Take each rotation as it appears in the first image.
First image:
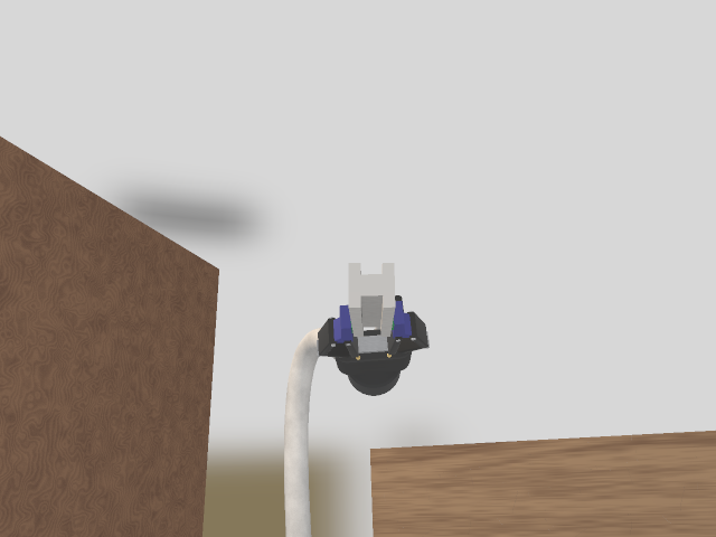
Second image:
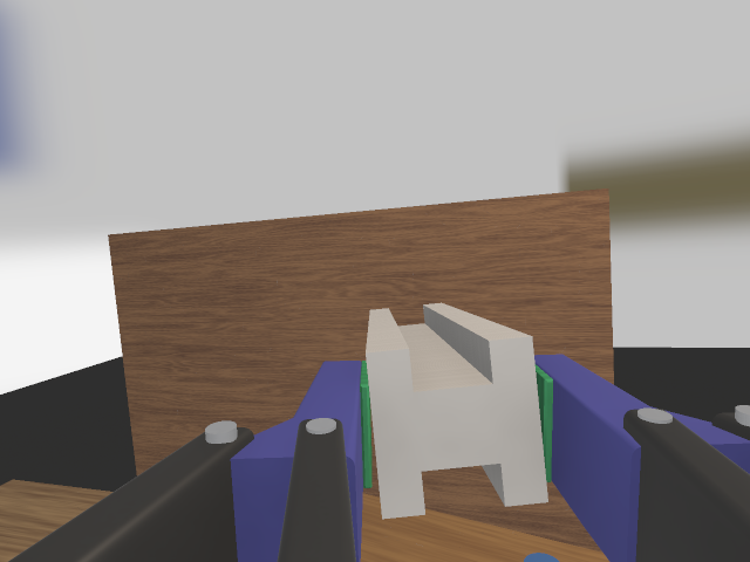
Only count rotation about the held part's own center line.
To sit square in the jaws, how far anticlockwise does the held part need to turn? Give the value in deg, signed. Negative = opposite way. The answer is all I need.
4
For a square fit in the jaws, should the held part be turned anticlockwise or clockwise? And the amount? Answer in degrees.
4 deg anticlockwise
